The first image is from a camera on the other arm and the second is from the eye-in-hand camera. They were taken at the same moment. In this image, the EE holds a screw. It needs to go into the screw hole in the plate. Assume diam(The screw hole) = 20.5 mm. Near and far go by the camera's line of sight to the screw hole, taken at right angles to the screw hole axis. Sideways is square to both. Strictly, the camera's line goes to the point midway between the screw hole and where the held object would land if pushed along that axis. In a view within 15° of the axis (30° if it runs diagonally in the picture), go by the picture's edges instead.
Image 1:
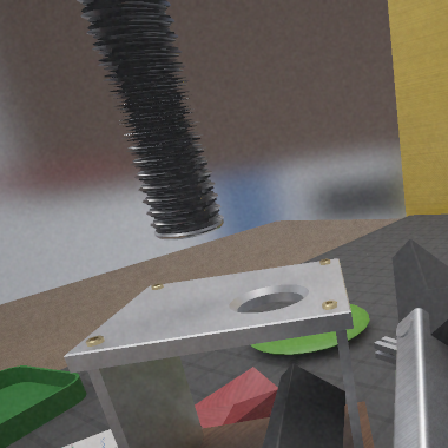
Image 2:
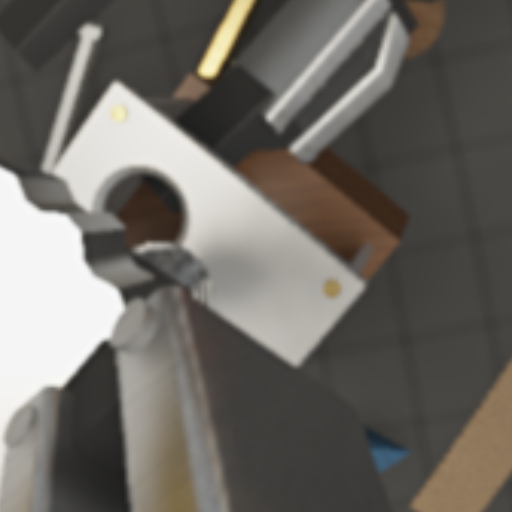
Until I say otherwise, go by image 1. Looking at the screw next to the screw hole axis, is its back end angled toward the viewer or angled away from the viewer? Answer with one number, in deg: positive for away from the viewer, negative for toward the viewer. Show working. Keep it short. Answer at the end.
If it were straight, the screw would be seen about 83° from end-on
It's seen about 76° from end-on
Its back end leans 83 - 76 = 7° toward the viewer, so its tip points away from the viewer
=> -7

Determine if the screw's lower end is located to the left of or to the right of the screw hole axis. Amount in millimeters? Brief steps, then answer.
Tip at [190, 229], screw hole at [269, 297]
Gap along the axis ≈ 23.7 mm
Pushed straight in, it lands at [210, 305]
Its miss has a component of 59.1 px to the left
Scale that way ≈ 3.35 px/mm
Offset = 59.1 / 3.35 = 17.6 mm
=> 17.6 mm left
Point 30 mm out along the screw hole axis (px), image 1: [248, 199]
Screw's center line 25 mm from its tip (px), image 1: [164, 138]
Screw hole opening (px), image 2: [139, 216]
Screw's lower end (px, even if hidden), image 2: [167, 290]
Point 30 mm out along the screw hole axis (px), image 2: [94, 233]
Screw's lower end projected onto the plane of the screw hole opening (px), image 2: [196, 271]

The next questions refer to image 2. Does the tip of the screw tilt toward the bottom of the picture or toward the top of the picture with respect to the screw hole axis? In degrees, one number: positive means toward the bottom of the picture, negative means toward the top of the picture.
3

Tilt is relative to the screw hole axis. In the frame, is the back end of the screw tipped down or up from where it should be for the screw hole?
up
